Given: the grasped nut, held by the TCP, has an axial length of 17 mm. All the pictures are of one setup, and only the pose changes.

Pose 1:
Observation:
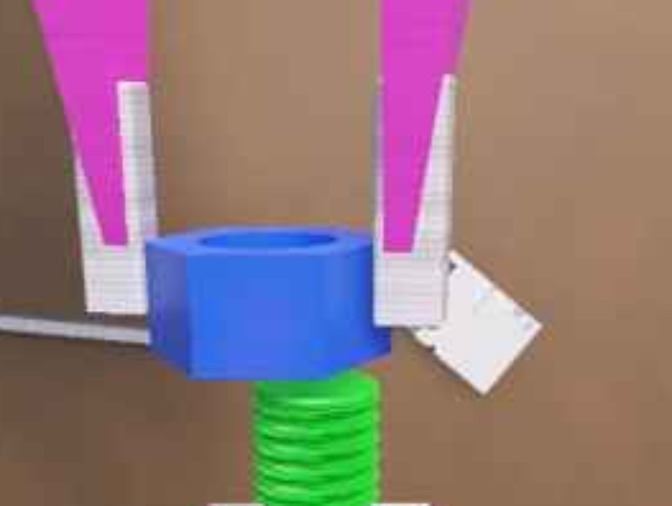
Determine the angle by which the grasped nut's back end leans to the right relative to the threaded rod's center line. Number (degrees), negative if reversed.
0
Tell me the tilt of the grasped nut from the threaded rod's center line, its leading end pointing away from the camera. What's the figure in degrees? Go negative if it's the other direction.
0

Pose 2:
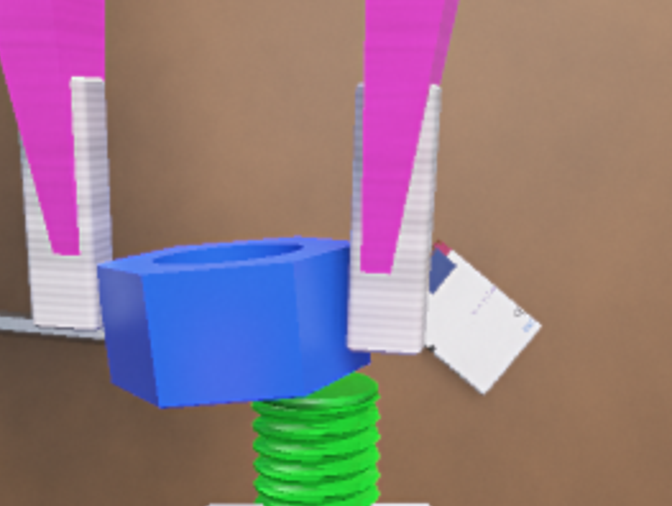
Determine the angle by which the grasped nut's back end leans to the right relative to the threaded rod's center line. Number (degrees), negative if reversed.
-4
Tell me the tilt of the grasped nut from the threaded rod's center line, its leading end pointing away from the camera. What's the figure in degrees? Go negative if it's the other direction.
-1

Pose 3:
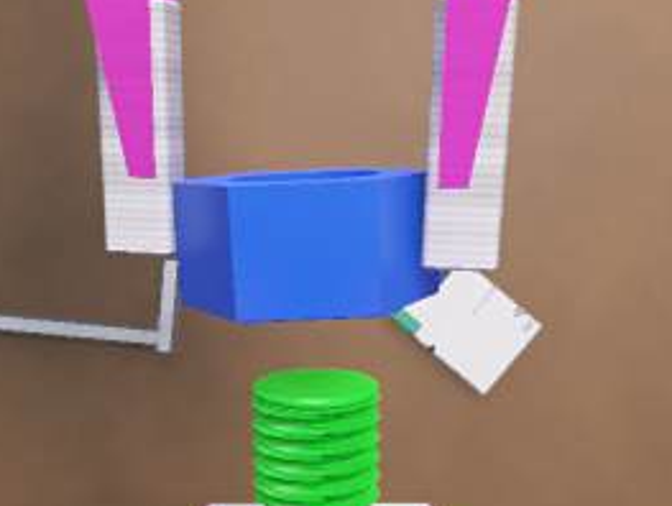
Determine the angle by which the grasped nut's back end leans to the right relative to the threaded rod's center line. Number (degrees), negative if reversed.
-2
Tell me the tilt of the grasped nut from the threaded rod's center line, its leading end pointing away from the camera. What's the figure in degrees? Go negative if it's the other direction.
0

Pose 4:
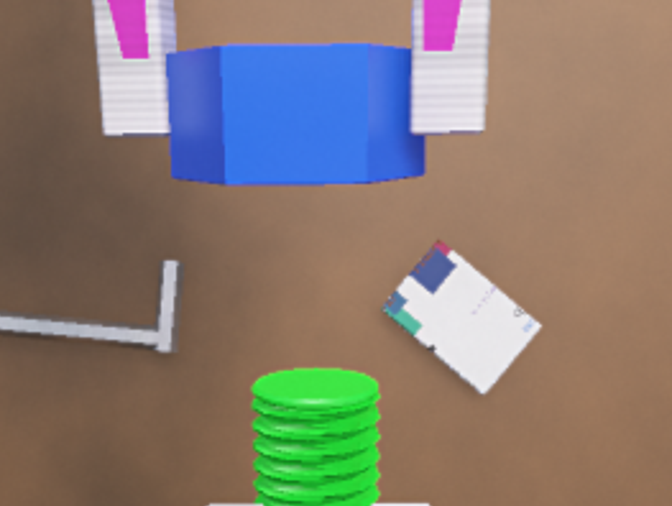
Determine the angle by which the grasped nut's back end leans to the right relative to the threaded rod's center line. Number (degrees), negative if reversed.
0
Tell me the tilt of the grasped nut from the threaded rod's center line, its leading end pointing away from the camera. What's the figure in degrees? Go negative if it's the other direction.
0

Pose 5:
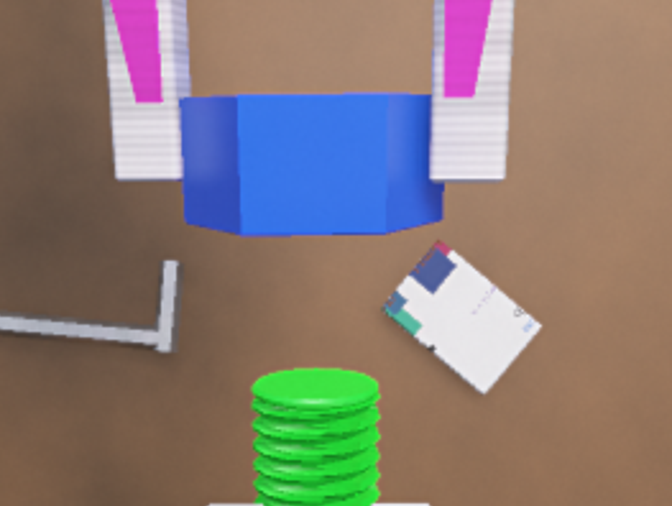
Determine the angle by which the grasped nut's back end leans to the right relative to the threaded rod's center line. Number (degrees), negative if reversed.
0
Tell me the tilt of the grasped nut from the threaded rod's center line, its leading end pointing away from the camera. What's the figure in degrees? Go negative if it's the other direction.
0

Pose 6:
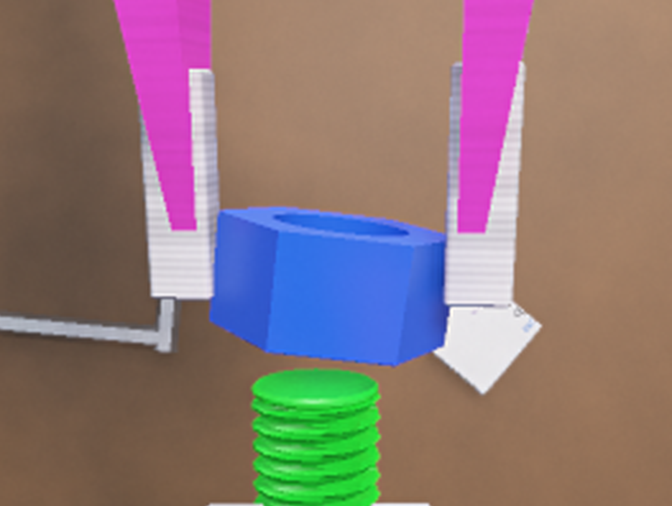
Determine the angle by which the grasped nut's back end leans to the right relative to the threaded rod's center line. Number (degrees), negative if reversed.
7
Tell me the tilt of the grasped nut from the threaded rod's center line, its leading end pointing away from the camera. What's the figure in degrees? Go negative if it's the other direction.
0

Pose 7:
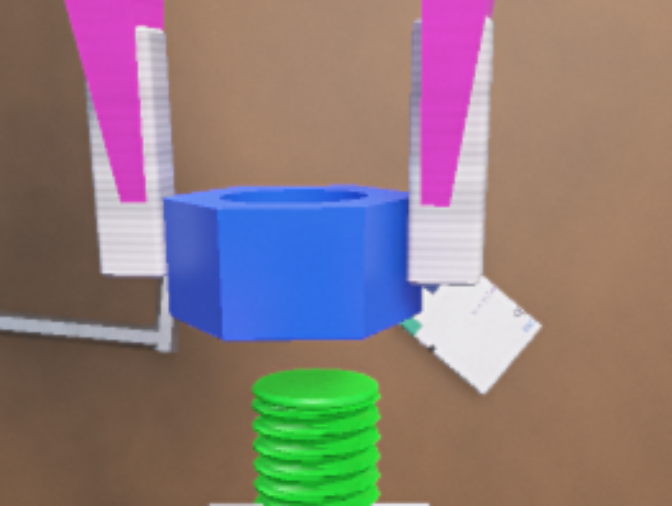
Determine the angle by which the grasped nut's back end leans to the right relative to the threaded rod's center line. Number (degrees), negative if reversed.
0
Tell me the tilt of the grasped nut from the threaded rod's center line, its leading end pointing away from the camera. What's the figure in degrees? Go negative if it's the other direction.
1
